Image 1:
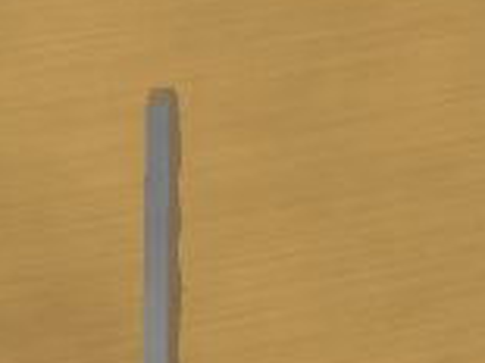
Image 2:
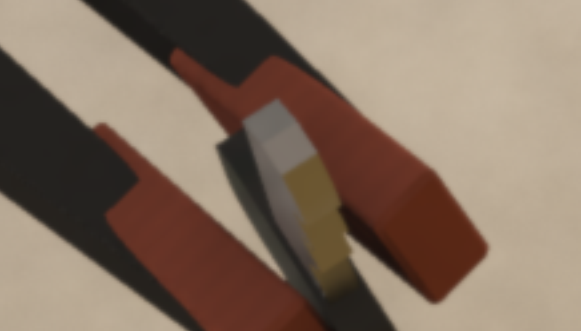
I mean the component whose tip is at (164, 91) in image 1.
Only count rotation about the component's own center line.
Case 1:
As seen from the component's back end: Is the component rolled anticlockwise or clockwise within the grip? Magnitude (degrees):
Anticlockwise, 12°
